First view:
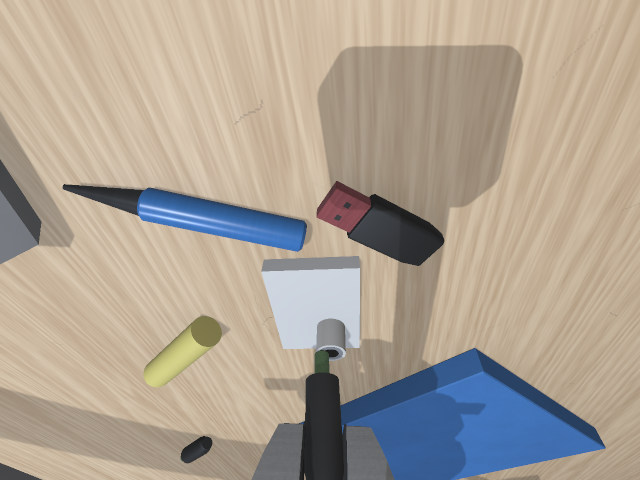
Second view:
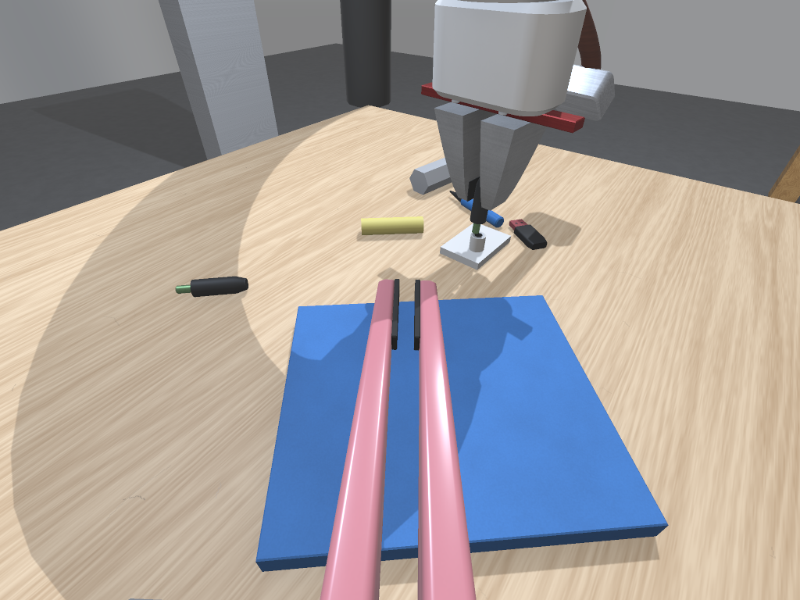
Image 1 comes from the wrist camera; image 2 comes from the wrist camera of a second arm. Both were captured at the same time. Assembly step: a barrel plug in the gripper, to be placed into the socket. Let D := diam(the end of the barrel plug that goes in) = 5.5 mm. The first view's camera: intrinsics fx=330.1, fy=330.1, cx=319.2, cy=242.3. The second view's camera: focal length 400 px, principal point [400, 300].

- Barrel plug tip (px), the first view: [321, 352]
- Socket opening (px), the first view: [330, 353]
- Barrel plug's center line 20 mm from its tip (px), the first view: [322, 406]
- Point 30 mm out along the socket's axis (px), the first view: [330, 439]
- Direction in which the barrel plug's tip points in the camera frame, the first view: [-0.02, -0.66, 0.75]
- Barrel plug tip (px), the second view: [475, 232]
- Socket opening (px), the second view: [478, 235]
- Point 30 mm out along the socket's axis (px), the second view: [484, 198]
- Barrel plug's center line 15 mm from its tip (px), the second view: [478, 215]
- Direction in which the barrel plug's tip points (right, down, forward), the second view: [-0.04, 0.74, 0.67]
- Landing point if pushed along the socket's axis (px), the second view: [475, 232]
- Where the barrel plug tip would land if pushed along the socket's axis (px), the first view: [321, 352]
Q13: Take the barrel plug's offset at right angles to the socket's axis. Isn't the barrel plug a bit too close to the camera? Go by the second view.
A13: No
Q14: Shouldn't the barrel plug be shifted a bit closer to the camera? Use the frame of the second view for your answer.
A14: Yes
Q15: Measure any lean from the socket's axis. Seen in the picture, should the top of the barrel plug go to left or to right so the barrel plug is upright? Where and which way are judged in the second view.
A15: left
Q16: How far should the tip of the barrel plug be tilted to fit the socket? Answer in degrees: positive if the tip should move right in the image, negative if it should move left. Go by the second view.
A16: +2°
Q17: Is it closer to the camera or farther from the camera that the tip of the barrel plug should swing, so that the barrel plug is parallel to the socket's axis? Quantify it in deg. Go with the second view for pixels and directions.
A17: 1 degree closer
